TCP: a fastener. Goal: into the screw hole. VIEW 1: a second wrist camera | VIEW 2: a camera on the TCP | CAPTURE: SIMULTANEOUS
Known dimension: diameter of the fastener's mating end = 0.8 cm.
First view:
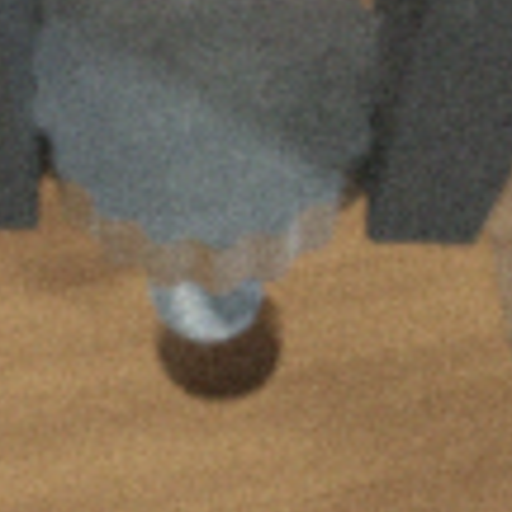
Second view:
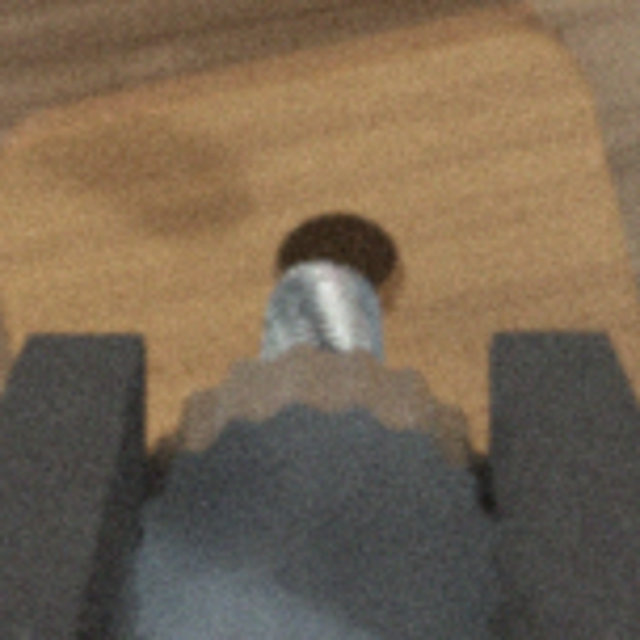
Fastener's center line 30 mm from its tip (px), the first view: (206, 98)
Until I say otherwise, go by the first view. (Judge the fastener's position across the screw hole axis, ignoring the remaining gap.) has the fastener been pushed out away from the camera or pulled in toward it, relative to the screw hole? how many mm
pushed out away from the camera, 0.7 mm
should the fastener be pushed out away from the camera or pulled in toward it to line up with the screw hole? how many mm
pulled in toward the camera, 0.7 mm
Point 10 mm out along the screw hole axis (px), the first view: (221, 291)
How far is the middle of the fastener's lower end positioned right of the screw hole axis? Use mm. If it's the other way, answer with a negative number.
-1.1
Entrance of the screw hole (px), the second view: (337, 274)
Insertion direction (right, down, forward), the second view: [-0.01, -0.18, 0.98]
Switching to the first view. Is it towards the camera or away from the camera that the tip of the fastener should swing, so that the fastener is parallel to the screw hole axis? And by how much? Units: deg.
Away, 0.2 degrees
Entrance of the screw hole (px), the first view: (219, 337)
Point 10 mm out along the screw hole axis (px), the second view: (339, 331)
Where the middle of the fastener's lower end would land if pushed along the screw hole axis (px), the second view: (322, 265)
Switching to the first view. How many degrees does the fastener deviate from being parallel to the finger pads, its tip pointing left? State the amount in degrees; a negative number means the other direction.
-0.6
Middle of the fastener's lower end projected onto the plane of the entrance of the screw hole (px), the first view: (204, 327)
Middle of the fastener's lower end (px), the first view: (205, 285)
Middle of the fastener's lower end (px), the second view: (322, 316)
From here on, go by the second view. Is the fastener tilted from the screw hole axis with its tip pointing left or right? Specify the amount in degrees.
Right, 0.6 degrees
